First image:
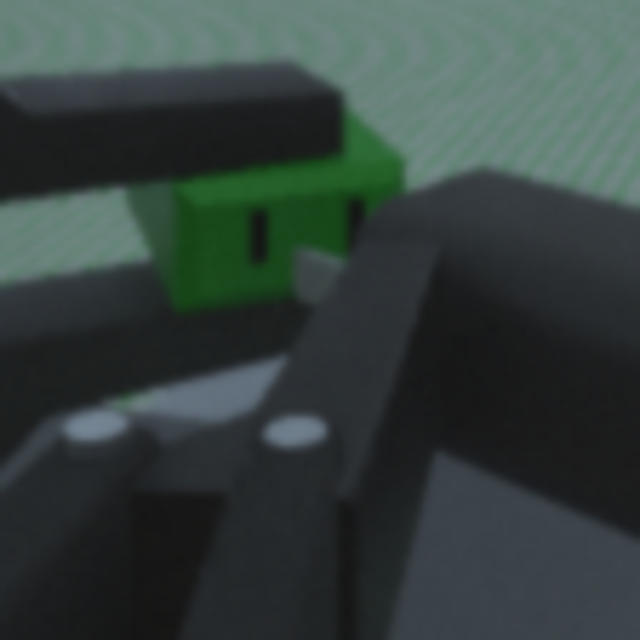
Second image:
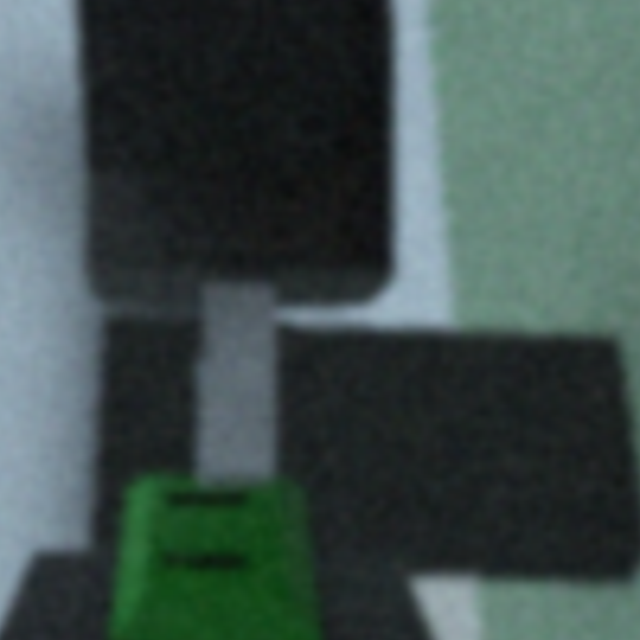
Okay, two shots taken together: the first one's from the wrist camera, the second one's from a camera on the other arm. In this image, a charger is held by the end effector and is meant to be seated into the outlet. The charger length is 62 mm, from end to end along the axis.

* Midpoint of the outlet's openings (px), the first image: (307, 230)
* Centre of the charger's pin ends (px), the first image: (336, 257)
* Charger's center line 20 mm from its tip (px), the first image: (446, 296)
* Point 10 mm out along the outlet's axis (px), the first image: (327, 256)
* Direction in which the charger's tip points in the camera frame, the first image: [-0.76, -0.12, 0.64]
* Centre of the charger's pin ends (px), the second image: (237, 483)
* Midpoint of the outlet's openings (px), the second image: (204, 528)
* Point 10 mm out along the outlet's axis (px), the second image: (205, 426)
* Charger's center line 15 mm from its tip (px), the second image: (238, 321)
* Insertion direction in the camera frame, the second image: [0.00, 0.96, 0.29]
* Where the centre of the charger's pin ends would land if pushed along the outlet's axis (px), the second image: (237, 515)
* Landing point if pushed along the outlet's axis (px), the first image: (329, 249)

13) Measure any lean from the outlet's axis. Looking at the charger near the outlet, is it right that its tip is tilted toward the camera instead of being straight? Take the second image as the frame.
Yes

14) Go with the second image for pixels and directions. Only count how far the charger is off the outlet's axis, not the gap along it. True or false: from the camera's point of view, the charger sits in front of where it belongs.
False

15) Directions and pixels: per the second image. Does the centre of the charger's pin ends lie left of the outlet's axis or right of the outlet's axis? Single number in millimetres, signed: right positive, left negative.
3.0
